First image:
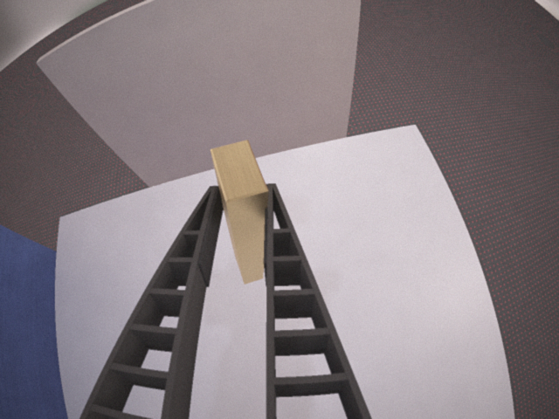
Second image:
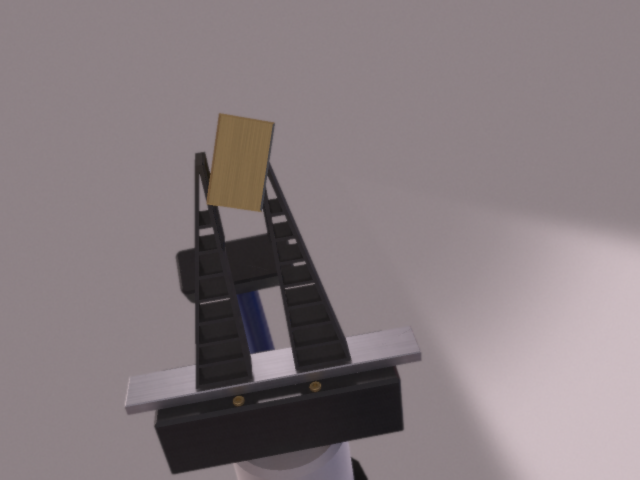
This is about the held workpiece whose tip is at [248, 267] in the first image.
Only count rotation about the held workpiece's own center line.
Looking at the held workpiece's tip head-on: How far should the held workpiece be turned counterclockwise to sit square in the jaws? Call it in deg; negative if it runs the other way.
18.5
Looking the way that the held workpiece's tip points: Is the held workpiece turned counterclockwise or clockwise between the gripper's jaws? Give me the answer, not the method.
counterclockwise
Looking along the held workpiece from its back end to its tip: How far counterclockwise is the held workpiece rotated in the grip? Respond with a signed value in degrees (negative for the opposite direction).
18.5
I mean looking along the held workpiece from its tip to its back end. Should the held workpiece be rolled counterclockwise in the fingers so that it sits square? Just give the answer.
yes
